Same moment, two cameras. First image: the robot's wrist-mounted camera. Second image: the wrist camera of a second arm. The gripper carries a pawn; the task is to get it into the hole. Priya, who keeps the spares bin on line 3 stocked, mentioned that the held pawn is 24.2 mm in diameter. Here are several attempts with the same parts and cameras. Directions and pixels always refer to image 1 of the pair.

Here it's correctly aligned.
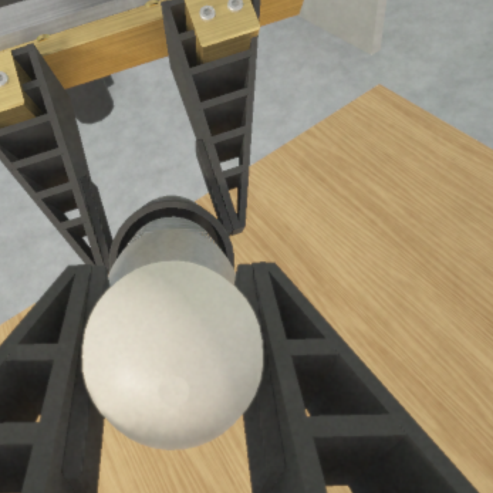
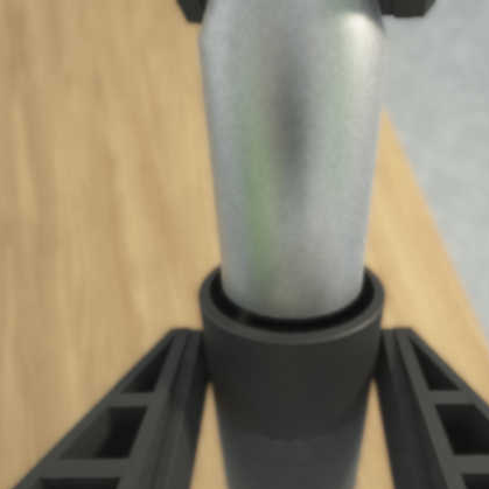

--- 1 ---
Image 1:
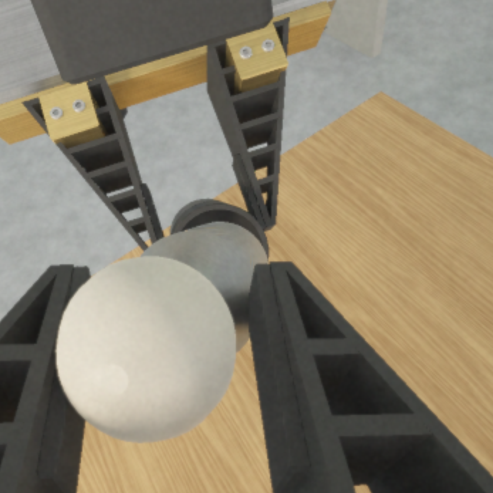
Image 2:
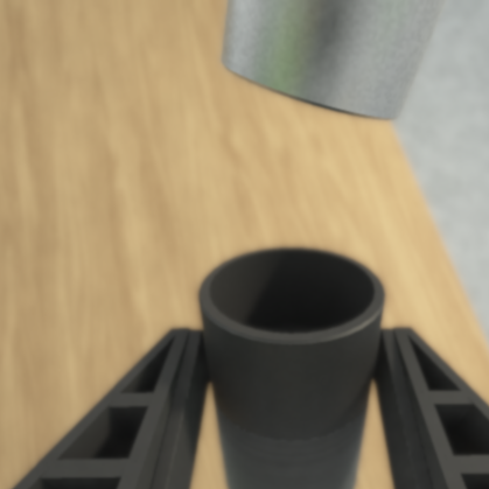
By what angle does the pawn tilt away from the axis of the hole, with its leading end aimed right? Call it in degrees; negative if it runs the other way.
15
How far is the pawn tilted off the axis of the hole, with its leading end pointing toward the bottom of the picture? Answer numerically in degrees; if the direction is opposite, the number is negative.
2
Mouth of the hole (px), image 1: (219,253)

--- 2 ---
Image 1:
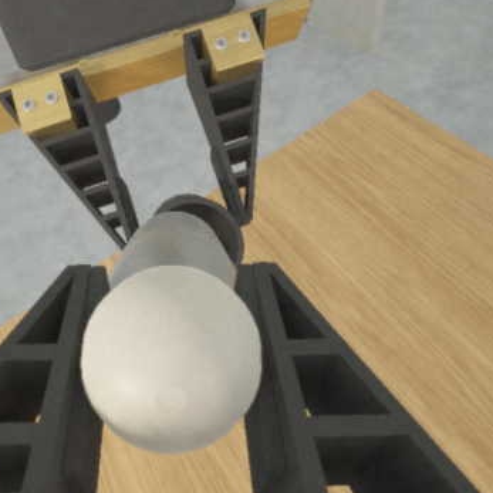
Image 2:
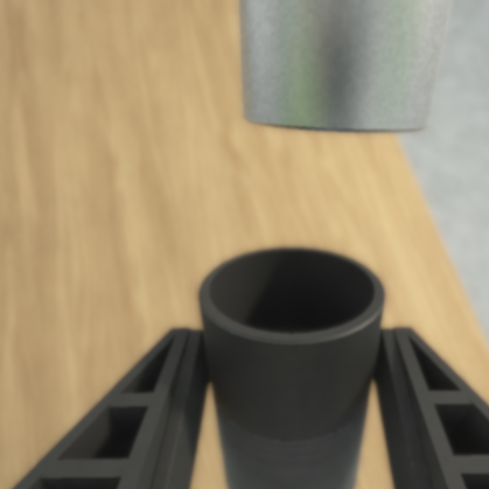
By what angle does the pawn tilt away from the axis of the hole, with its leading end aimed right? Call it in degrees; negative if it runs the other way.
1
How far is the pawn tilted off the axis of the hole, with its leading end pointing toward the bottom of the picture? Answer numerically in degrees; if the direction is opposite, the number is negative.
-2
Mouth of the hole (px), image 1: (193,248)

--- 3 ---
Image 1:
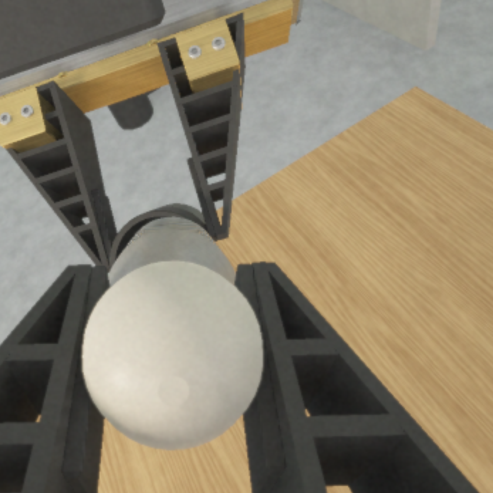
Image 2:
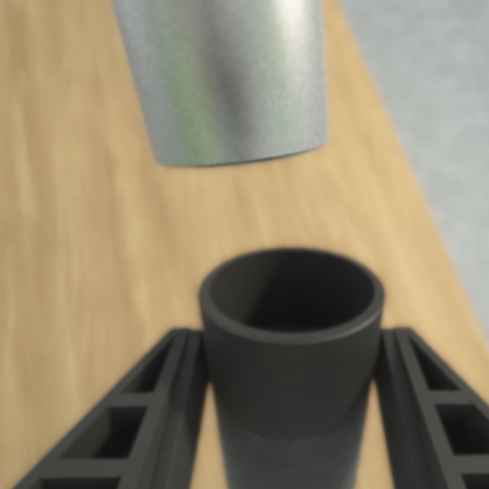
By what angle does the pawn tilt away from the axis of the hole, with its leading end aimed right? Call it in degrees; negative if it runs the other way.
-6
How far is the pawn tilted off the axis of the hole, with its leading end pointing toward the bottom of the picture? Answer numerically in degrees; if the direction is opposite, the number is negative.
0
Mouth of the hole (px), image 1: (160,262)
